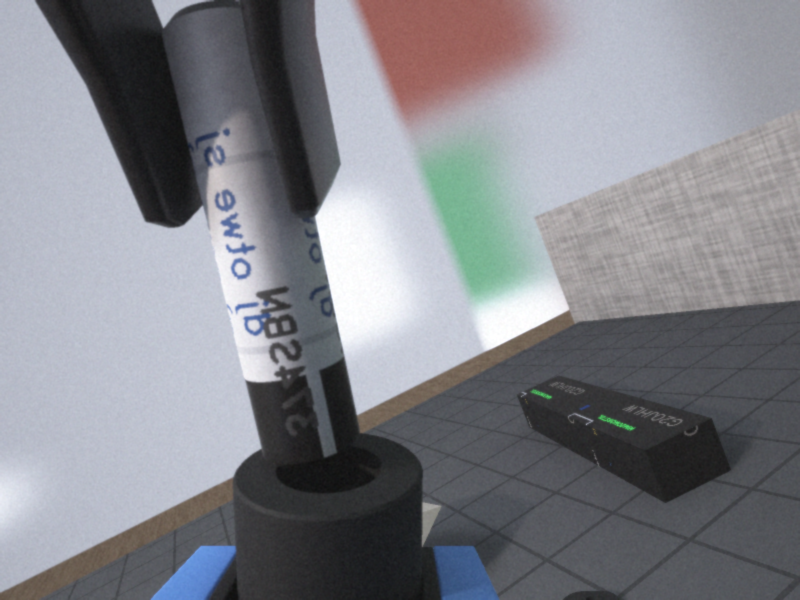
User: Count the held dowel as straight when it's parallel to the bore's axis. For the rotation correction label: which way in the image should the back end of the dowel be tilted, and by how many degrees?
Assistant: Right, 11°
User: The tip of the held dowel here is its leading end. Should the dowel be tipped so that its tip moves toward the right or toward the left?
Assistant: Its tip should move toward the left.
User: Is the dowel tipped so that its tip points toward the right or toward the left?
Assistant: Its tip points toward the right.
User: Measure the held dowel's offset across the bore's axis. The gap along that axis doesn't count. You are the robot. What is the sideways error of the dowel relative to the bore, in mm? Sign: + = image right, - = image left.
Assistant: -2.1 mm
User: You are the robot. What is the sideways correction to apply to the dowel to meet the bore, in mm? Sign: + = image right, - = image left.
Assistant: +2.1 mm
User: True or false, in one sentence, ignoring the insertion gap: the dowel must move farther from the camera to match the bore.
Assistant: False, it must not move farther from the camera.
